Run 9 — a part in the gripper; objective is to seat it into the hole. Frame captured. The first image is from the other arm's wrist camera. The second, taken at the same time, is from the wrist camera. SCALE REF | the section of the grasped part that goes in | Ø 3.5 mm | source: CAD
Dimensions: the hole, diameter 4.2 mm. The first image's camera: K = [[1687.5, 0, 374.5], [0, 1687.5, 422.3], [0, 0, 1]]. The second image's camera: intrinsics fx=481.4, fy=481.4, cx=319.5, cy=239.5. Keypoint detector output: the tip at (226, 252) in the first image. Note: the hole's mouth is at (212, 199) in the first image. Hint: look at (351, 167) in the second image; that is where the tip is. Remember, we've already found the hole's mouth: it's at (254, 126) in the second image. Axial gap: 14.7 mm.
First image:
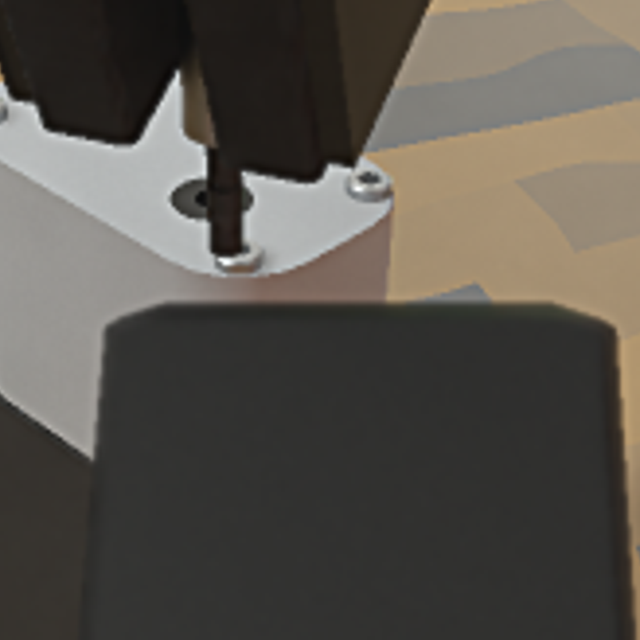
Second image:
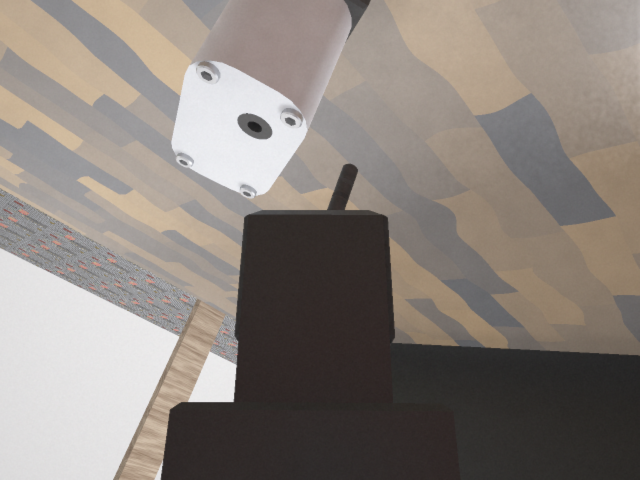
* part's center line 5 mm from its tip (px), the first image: (225, 209)
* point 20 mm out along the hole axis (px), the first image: (210, 47)
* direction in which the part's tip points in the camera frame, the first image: [-0.04, 0.78, 0.63]
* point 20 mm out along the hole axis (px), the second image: (225, 186)
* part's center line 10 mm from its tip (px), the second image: (337, 205)
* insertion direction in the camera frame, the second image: [0.31, -0.85, 0.43]
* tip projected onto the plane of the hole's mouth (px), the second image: (369, 117)
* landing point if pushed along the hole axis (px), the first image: (226, 369)
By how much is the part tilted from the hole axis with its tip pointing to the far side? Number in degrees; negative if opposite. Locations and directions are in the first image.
0
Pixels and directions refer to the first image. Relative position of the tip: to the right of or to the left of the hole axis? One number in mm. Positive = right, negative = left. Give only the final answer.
2
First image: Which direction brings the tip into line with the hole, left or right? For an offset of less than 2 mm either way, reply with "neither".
neither
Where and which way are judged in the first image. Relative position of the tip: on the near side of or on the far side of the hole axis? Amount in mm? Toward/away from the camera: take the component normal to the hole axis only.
near side, 34 mm
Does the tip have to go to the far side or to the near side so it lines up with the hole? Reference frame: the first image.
far side
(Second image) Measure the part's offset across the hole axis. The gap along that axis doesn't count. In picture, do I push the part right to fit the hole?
No
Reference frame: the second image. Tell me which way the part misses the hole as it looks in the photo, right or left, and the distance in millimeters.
Right, 25 millimeters
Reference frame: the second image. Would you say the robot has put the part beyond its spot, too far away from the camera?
No
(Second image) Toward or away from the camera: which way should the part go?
Away from the camera
